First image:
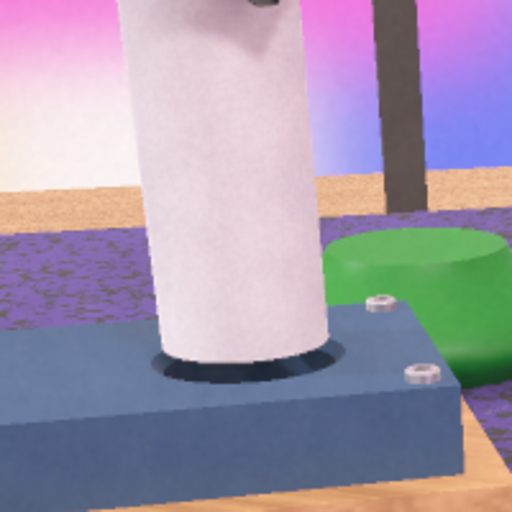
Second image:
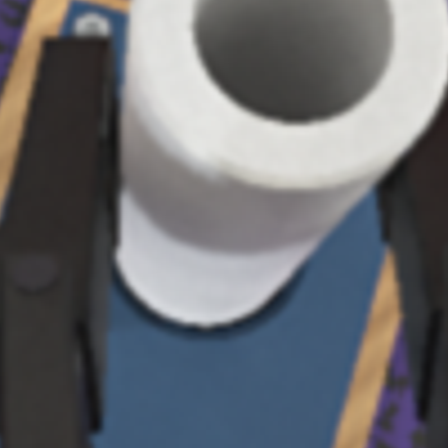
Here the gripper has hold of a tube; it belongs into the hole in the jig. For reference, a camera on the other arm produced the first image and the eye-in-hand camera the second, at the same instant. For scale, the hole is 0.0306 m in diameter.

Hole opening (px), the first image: x=249, y=356
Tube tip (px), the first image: x=246, y=340
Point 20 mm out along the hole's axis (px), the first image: x=236, y=243
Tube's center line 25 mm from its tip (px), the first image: x=230, y=196
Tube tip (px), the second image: x=204, y=234
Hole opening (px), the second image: x=206, y=236
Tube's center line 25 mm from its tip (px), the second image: x=217, y=204
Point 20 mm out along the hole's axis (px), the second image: x=217, y=214
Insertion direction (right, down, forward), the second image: [-0.06, 0.24, 0.97]
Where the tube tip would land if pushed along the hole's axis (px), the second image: x=202, y=236
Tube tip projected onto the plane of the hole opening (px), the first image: x=247, y=355

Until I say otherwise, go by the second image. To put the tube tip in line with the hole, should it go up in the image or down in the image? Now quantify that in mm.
0 mm

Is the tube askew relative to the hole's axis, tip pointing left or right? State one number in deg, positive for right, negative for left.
0.2

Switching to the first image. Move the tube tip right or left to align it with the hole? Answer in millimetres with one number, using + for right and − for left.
0

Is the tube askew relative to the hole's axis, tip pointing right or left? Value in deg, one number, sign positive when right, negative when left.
0.0
